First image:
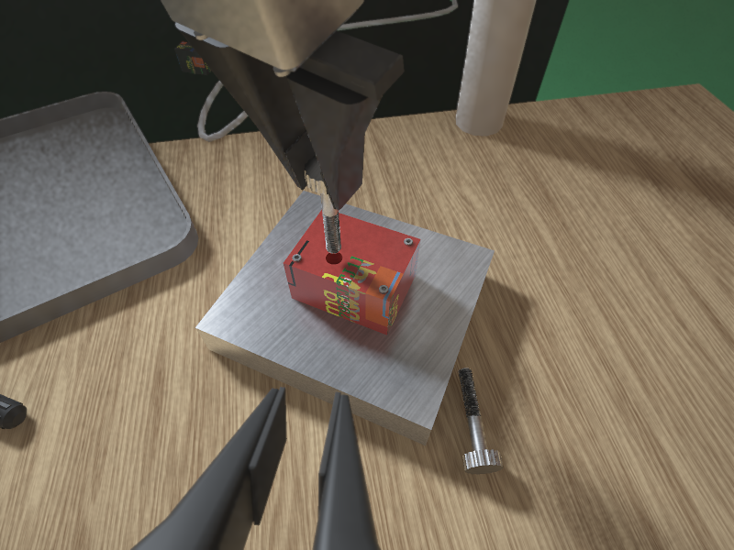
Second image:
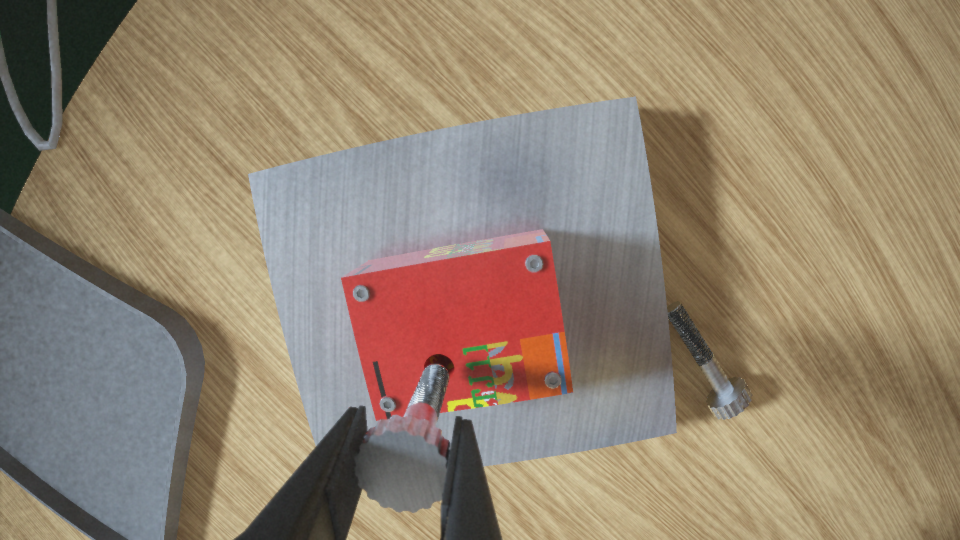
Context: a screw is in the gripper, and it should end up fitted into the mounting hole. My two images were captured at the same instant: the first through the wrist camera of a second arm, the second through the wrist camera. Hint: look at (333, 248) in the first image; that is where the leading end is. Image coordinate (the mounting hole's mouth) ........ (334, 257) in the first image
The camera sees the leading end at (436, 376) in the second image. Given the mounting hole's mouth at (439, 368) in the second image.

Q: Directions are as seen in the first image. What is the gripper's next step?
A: It's lined up and straight, so guide it straight in.
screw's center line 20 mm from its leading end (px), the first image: (331, 221)
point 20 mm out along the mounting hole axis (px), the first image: (331, 232)
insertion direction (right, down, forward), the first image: [0.00, 0.61, 0.80]
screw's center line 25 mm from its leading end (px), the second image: (422, 412)
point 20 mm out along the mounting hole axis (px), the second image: (429, 394)
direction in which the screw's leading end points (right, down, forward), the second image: [0.05, -0.17, 0.98]
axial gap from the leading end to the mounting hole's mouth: 7.5 mm
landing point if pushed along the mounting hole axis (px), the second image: (439, 367)
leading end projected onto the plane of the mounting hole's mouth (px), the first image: (334, 257)
